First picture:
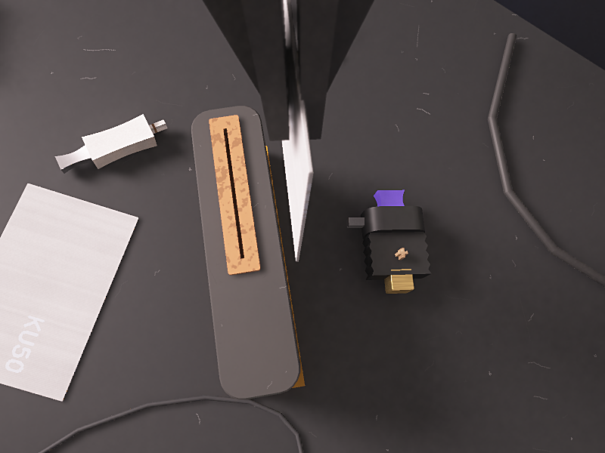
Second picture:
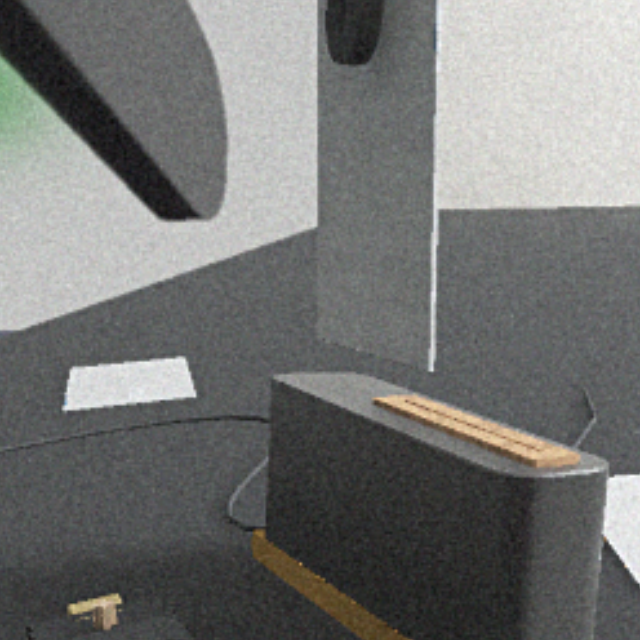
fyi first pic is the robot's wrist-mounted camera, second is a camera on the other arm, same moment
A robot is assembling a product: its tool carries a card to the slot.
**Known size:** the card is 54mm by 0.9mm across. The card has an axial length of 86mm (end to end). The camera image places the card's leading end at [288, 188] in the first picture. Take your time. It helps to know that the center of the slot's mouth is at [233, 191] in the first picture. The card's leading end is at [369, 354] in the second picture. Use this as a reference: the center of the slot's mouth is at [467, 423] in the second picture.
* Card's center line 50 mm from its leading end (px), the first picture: [290, 125]
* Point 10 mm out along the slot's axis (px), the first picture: [229, 181]
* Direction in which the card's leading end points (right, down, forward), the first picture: [-0.04, 0.25, 0.97]
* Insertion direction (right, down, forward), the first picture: [0.00, 0.27, 0.96]
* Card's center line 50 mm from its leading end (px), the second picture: [372, 113]
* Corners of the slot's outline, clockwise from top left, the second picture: [403, 401], [409, 401], [542, 450], [536, 450]
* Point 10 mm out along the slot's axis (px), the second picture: [470, 379]
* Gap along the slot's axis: 14.8 mm
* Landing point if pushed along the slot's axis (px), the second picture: [366, 421]
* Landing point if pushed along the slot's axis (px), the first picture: [289, 201]
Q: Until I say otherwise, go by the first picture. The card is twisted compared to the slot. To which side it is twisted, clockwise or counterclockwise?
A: Clockwise
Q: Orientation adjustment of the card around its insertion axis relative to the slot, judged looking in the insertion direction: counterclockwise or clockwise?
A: counterclockwise
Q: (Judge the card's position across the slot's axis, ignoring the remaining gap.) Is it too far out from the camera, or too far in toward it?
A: Too far in toward the camera, 9.6 mm.
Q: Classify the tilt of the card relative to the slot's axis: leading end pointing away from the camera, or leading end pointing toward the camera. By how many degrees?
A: Away, 1°
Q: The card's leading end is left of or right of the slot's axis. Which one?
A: Right
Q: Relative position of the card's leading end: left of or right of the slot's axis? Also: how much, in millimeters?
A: Right, 20.3 mm
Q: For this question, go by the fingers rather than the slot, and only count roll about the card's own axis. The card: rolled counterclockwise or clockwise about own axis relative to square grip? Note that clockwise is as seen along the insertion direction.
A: Counterclockwise
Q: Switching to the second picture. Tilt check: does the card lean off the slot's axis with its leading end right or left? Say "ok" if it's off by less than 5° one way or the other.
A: ok
